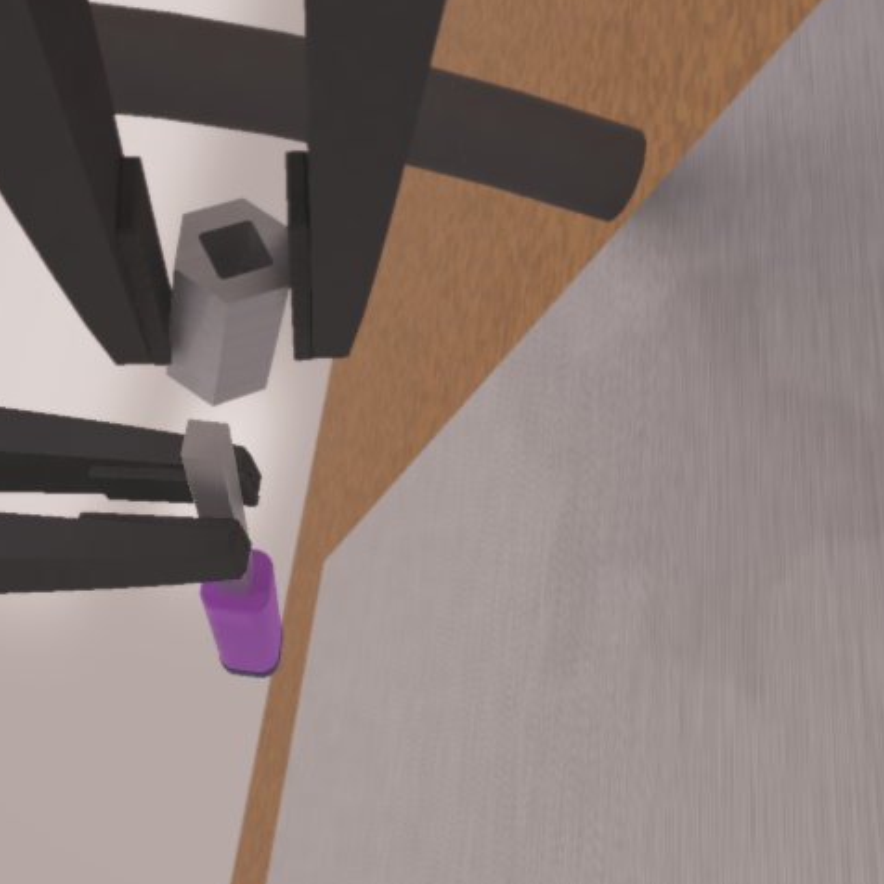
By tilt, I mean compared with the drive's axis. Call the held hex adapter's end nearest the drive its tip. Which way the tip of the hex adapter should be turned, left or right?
It should be turned to the right.
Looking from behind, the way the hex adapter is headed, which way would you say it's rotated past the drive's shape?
Counterclockwise.
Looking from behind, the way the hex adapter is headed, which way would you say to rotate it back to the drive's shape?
Clockwise.
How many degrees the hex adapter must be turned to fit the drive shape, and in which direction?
32.6° clockwise
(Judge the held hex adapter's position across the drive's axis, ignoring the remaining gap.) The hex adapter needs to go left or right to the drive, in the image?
Left
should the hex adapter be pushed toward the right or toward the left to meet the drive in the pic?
toward the left
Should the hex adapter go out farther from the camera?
No
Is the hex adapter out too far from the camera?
Yes
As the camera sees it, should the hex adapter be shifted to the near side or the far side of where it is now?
the near side
